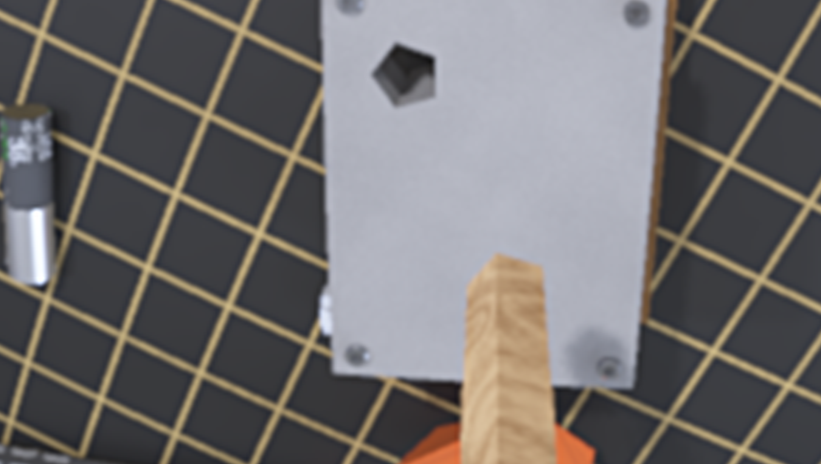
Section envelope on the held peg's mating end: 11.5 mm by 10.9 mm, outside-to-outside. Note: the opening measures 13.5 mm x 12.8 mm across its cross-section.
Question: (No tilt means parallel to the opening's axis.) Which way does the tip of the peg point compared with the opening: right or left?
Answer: Left

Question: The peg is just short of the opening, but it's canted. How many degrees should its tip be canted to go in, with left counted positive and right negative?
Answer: -4°

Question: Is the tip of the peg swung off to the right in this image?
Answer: No.

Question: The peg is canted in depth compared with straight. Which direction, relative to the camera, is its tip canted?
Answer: Toward the camera

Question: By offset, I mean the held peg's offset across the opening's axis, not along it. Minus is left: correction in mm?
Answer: -25 mm

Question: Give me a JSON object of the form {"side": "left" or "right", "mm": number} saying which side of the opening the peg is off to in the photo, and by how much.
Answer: {"side": "right", "mm": 25}

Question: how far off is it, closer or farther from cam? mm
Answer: farther, 6 mm

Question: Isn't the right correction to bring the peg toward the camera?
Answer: Yes

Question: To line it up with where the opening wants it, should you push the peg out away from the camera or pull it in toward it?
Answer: Pull in
